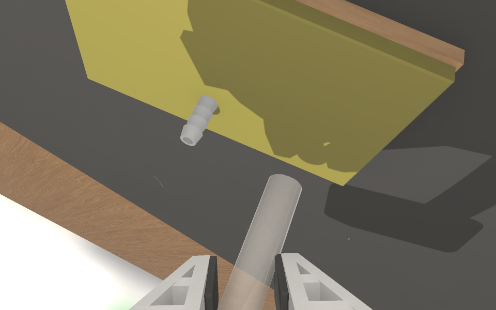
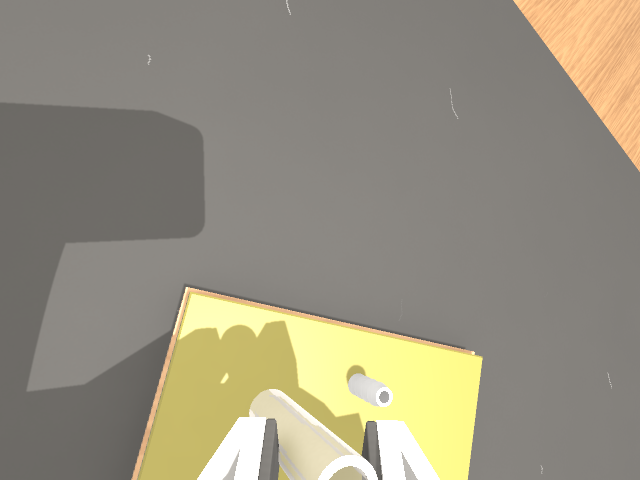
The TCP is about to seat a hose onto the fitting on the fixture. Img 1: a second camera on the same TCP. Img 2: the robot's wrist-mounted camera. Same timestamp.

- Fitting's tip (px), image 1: [187, 140]
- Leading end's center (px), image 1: [285, 183]
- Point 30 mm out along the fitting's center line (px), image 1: [139, 231]
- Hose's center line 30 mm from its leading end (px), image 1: [247, 287]
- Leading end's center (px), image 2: [270, 410]
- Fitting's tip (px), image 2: [384, 397]
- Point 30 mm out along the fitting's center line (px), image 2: [462, 434]
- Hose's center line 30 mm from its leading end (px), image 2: [318, 463]
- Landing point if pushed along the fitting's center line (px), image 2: [266, 406]
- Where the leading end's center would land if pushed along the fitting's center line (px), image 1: [289, 172]
